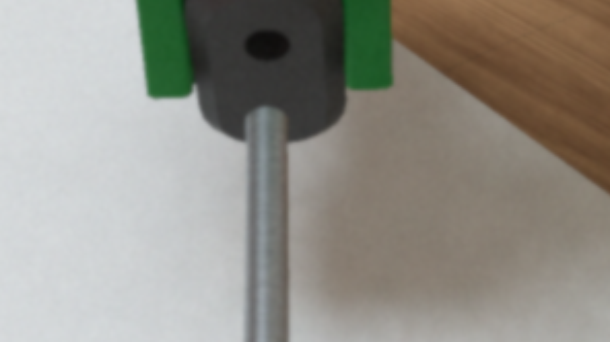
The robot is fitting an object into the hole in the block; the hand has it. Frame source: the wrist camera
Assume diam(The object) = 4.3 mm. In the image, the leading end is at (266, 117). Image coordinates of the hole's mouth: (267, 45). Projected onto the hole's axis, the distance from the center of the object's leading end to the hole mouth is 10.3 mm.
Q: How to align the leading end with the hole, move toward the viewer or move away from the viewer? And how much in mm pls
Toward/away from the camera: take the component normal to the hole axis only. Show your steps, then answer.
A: Leading end at (266, 117), hole at (267, 45)
Gap along the axis ≈ 10.3 mm
Pushed straight in, it lands at (267, 45)
Its miss has a component of 0.0 px away from the viewer
Scale that way ≈ 6.32 px/mm
Offset = 0.0 / 6.32 = 0.0 mm
Answer: 0.0 mm
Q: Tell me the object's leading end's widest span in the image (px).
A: 33 px
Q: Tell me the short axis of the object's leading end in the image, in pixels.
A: 21 px
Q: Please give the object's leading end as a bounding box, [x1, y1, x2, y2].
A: [250, 107, 283, 128]
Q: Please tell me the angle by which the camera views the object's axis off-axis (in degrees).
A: 50 degrees
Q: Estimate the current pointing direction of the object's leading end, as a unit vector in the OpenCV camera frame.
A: [-0.01, -0.75, 0.66]
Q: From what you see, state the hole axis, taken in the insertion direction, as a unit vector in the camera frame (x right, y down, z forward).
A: [-0.01, -0.75, 0.66]
